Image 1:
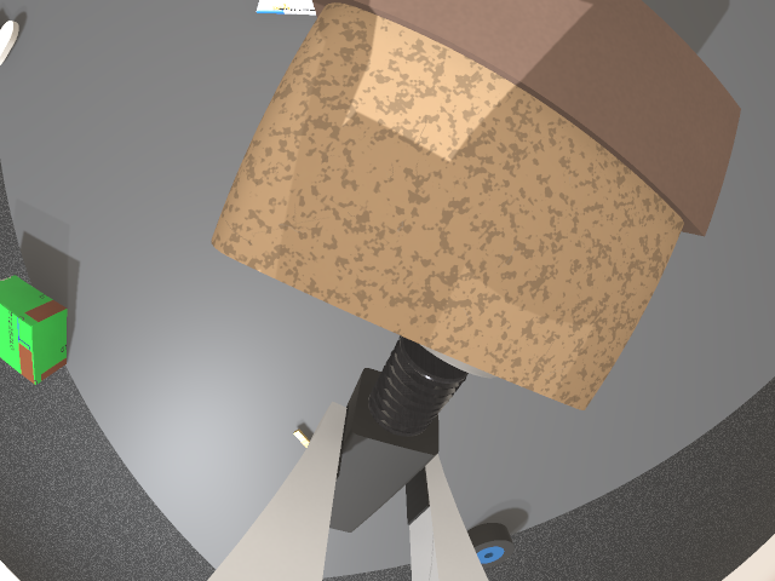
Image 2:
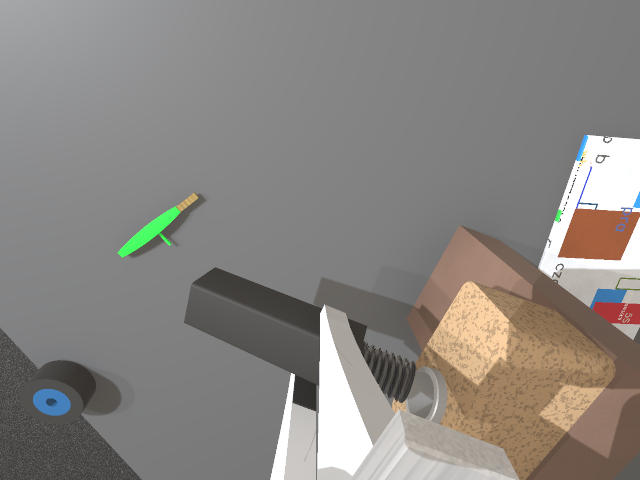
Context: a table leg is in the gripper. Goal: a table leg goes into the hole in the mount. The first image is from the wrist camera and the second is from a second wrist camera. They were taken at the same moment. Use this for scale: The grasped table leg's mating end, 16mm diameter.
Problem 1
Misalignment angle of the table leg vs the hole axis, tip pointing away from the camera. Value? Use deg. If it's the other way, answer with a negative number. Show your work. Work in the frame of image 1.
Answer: Tip at (437, 350)
50 mm back along its center line: (361, 464)
If it were straight, that would be at (339, 507)
The difference has a component of 40.1 px further from the camera
At about 2.35 px/mm, that's 40.1 / 2.35 = 17.1 mm
Its tail end leans asin(17.1 / 50) = 20° that way, so its tip points nearer to the camera
So: -20
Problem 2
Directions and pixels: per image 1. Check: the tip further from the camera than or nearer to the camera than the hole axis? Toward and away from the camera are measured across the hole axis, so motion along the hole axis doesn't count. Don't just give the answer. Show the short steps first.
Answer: Image 1: tip at (437, 350), hole at (452, 346)
Image 2: tip at (408, 382), hole at (420, 395)
Let g be the gap along the axis, d the offset away from image 1's camera, and s the offset to the right in image 1
s ≈ -2.1 mm
In image 1 it looks 2.1 mm out along the axis: 0.97 g - 0.26 d = 2.1
In image 2 it looks 4.7 mm out along the axis: 0.85 g + 0.5 d + 0.16 s = 4.7
Solving: g = 3.3 mm, d = 4.4 mm
So: Further
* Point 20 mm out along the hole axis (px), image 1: (402, 428)
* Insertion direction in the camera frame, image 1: [0.44, -0.87, -0.21]
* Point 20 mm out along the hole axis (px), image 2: (369, 381)
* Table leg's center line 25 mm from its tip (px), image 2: (344, 355)
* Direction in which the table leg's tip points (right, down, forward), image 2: [0.92, 0.35, -0.16]
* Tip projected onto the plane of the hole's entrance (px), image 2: (416, 384)
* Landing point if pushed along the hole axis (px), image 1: (445, 336)
